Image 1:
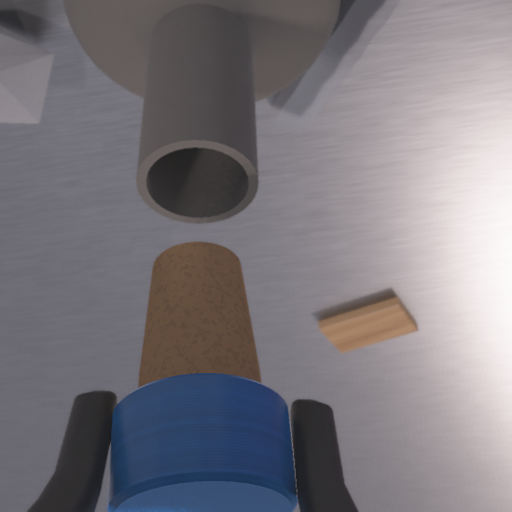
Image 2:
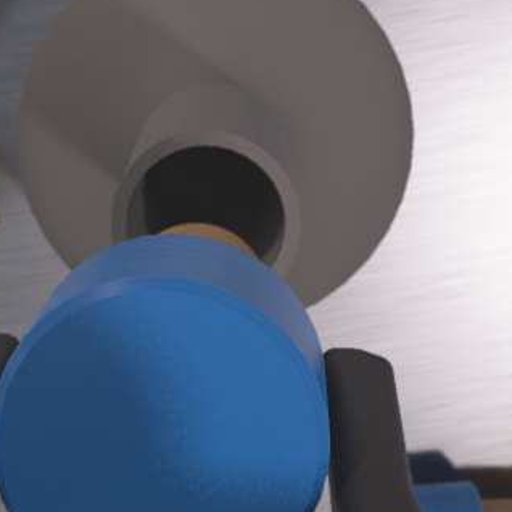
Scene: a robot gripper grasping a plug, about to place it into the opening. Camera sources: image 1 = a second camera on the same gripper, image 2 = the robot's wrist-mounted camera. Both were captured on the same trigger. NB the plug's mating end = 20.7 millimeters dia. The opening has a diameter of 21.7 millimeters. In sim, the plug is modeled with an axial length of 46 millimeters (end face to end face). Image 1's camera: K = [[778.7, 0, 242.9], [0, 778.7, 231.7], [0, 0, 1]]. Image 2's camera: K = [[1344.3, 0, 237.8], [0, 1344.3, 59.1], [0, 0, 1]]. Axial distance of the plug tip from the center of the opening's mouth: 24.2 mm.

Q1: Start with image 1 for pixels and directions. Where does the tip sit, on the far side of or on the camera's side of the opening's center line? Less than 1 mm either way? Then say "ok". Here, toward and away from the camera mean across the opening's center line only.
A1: Camera's side
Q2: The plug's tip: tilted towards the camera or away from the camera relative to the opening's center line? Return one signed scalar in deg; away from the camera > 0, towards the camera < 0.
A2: -1
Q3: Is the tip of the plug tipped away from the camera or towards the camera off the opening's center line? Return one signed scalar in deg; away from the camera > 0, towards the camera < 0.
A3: -1
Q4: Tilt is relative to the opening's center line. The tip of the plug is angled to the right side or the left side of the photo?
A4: It is angled to the left side.
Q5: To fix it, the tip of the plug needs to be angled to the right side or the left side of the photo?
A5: It needs to be angled to the right side.
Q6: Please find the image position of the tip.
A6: (197, 268)
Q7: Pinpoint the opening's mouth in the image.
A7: (197, 184)
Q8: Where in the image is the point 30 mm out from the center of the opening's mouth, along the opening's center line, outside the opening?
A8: (194, 301)
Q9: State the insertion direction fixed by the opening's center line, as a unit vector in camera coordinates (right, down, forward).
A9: [-0.02, -0.77, 0.64]
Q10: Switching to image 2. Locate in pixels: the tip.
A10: (196, 293)
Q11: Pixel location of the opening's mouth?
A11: (205, 223)
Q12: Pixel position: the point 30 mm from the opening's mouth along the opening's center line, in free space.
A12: (199, 287)
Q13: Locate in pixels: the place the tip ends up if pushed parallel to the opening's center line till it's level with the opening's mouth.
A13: (202, 241)
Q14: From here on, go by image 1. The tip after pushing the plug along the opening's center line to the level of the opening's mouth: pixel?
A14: (199, 176)
